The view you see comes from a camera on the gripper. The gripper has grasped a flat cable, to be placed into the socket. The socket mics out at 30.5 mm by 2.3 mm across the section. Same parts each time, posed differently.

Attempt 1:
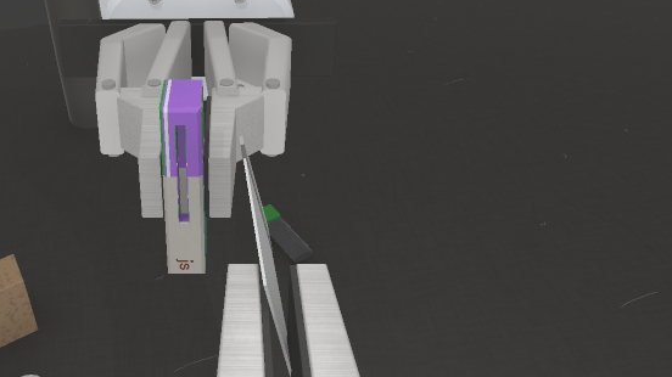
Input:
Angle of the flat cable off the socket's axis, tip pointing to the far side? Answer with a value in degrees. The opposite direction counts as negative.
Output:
0.6
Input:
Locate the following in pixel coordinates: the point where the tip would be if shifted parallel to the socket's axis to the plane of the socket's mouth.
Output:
(253, 176)

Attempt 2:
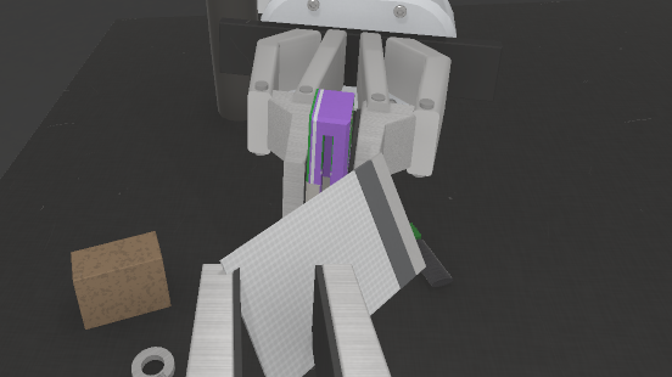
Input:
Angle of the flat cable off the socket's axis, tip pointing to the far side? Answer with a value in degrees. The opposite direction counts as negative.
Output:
-3.5
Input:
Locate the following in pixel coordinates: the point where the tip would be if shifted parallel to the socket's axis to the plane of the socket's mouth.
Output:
(403, 173)

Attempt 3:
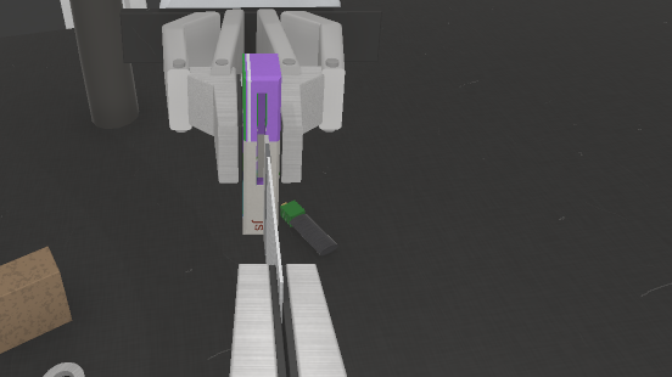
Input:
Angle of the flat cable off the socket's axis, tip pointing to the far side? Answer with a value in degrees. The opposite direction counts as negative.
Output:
0.0
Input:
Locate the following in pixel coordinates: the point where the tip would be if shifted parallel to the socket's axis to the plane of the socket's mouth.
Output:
(261, 140)

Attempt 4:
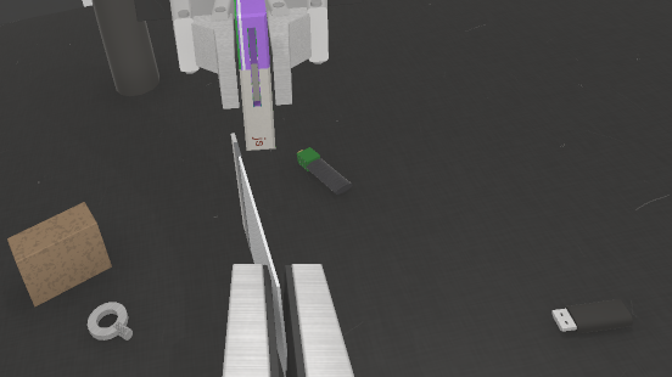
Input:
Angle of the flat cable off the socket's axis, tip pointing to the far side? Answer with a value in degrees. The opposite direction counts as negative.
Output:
0.0
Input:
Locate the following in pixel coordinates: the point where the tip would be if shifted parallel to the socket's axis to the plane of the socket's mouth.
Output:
(235, 66)

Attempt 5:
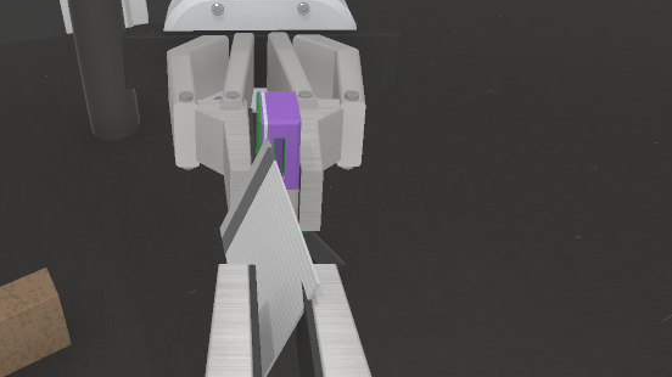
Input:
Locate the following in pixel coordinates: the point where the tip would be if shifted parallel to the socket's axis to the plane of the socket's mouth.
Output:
(243, 182)

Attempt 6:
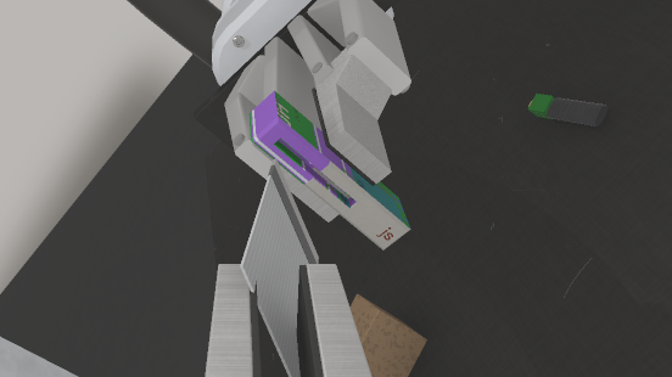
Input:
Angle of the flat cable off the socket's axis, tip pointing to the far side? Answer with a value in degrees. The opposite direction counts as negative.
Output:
12.0
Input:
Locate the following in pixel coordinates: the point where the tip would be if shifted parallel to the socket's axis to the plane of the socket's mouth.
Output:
(291, 178)

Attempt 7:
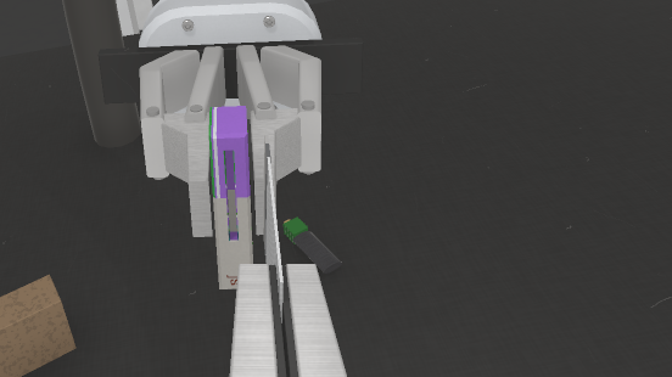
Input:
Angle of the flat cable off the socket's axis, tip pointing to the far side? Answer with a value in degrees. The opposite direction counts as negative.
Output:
0.0
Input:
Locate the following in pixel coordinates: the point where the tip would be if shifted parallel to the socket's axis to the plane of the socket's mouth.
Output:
(263, 159)

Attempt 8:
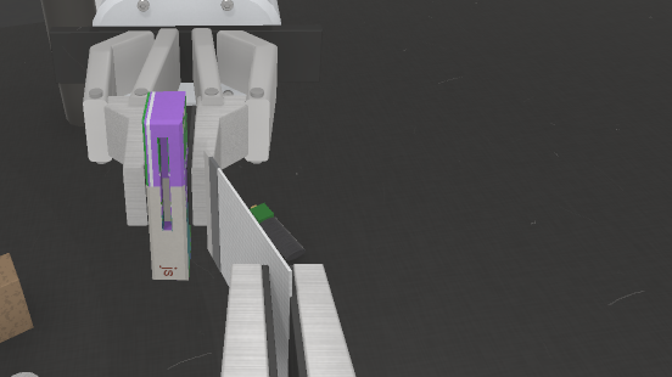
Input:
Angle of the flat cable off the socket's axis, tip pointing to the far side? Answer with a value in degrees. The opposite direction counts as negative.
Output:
8.7
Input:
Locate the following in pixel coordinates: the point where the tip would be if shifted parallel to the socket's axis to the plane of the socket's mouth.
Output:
(208, 181)
